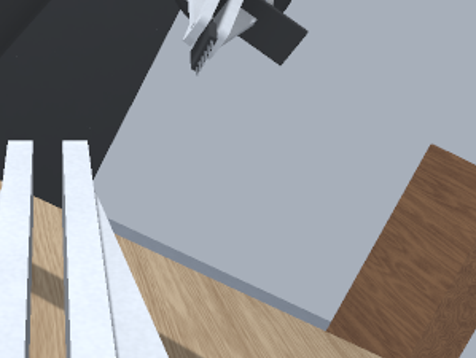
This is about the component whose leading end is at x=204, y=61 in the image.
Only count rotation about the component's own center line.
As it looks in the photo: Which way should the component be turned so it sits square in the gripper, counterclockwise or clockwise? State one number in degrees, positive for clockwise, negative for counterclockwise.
8.2
